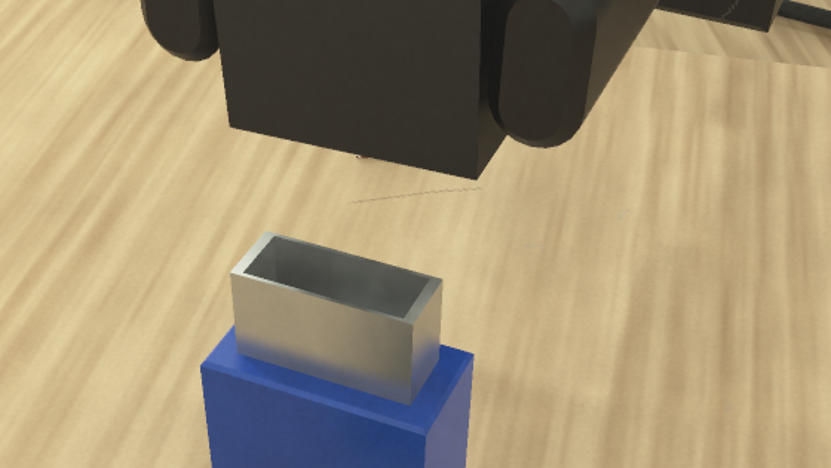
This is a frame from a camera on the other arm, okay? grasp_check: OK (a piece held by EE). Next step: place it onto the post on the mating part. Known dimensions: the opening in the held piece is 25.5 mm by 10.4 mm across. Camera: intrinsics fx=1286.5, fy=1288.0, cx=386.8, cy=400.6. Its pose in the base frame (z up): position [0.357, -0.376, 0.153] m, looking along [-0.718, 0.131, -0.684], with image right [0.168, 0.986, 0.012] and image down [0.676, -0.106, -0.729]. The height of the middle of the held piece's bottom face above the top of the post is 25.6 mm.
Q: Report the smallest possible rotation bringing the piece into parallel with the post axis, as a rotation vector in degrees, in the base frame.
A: [-2, 0, 0]
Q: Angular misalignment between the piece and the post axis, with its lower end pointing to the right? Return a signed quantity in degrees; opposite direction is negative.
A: +2
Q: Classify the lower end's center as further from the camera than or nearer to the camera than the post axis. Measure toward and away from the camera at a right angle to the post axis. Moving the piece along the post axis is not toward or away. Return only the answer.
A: nearer
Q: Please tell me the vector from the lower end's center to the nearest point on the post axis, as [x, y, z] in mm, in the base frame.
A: [-7.2, -3.6, 0.0]
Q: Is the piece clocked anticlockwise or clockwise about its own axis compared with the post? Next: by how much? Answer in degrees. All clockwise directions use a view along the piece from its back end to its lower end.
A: 0°
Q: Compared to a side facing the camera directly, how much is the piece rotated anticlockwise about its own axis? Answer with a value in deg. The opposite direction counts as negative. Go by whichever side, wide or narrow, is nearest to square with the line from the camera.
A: -25
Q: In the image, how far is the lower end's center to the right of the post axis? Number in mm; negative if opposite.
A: +5
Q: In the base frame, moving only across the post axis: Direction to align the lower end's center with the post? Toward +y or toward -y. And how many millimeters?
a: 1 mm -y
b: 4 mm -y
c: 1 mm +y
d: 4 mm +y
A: b
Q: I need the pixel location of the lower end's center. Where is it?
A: (375, 123)
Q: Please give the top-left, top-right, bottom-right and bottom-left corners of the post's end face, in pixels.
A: (265, 230), (443, 279), (413, 324), (229, 272)
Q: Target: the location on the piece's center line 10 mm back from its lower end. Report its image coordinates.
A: (371, 37)
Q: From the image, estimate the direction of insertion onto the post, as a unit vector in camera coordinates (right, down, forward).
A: [-0.01, 0.73, 0.68]
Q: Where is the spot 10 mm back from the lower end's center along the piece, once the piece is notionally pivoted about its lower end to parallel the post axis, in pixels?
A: (375, 37)
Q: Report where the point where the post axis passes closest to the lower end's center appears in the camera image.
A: (332, 92)
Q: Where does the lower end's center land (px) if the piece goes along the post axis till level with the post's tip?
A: (374, 308)
